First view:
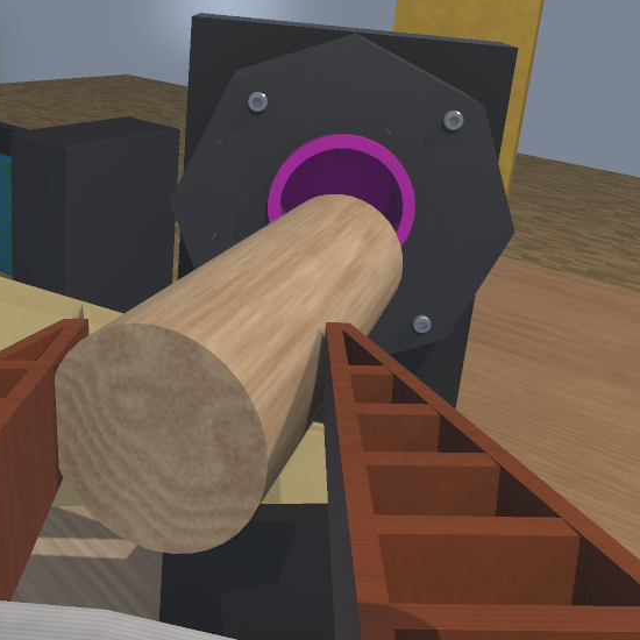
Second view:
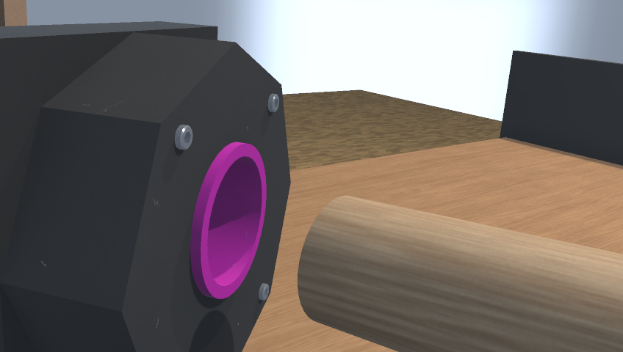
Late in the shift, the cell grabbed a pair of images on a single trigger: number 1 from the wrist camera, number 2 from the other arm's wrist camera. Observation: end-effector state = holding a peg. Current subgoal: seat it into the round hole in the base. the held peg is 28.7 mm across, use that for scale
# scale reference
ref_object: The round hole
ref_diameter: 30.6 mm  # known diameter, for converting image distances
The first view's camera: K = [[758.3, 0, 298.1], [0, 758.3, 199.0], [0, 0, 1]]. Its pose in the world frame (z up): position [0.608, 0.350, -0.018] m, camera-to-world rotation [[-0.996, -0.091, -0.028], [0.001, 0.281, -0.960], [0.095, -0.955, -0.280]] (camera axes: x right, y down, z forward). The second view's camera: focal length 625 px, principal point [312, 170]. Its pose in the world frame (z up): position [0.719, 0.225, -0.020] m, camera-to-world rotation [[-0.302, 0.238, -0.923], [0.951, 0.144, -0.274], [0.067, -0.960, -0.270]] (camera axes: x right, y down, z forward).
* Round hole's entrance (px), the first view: [341, 208]
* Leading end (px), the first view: [337, 258]
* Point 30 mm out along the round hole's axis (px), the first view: [349, 250]
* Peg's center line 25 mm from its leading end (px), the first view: [302, 293]
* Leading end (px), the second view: [336, 258]
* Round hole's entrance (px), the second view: [237, 220]
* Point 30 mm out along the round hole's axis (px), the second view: [362, 243]
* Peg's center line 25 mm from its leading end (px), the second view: [440, 288]
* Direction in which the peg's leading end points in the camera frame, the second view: [-0.81, -0.16, 0.57]
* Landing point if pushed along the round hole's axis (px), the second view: [233, 239]
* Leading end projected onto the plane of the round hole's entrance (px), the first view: [332, 223]

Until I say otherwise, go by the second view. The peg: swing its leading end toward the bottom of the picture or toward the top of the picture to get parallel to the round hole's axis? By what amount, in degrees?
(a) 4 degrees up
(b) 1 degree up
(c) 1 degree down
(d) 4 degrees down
d

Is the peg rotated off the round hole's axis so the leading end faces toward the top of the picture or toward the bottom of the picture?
Up

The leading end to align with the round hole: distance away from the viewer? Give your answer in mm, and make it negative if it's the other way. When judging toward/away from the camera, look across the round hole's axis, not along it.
0

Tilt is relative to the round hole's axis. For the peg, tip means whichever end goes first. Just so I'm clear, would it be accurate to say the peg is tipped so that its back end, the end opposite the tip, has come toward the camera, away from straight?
Yes

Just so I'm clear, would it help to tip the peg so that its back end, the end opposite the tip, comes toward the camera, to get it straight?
No

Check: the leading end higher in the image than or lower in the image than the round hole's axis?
Lower

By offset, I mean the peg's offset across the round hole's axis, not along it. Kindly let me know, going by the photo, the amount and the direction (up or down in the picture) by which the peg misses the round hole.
Down, 4 mm
